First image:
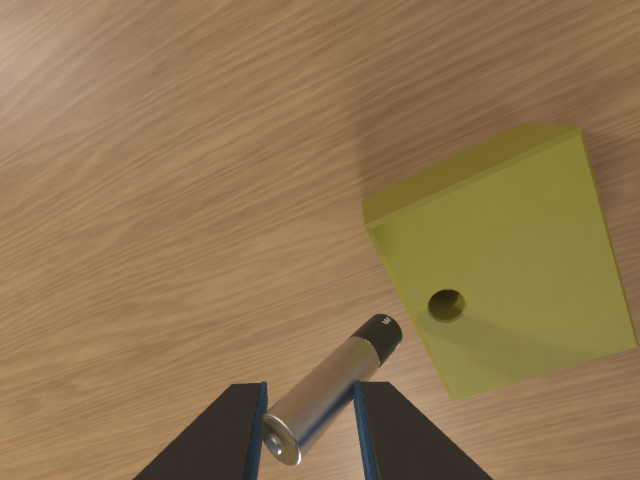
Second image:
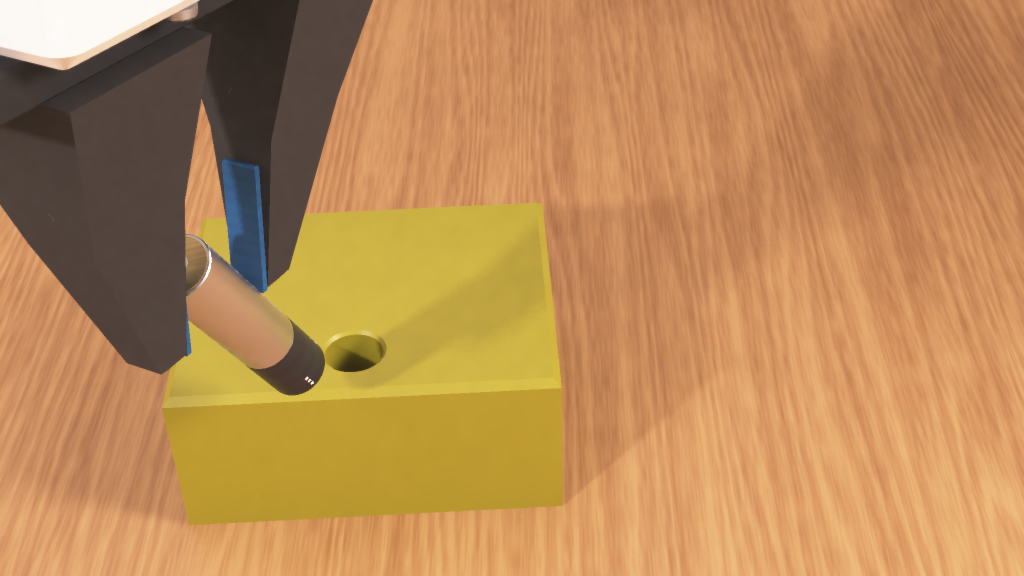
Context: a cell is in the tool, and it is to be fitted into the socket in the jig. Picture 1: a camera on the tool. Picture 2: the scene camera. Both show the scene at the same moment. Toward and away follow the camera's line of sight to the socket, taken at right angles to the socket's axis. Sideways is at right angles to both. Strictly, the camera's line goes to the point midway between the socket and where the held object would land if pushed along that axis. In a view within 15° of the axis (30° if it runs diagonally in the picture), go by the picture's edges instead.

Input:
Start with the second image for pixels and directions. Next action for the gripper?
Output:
Tilt the cell's tail end 19 degrees right and 26 degrees farther from the camera, pivoting on its tip. Shift the cell 10 mm right and 17 mm farther from the camera. Then guide it straight in.
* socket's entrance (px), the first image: (447, 306)
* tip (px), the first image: (385, 330)
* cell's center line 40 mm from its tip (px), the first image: (291, 426)
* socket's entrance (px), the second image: (353, 350)
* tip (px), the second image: (297, 367)
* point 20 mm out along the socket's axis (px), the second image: (343, 265)
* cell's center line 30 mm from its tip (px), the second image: (220, 301)
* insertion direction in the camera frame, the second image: [0.03, 0.79, 0.61]
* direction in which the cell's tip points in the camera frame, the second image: [0.27, 0.39, 0.88]
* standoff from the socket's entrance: 12 mm
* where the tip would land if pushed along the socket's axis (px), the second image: (305, 419)
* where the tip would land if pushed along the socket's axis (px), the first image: (382, 307)

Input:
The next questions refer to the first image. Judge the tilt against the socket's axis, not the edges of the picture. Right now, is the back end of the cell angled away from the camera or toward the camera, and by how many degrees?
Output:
Toward the camera, 14 degrees

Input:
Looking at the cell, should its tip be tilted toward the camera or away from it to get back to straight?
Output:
toward
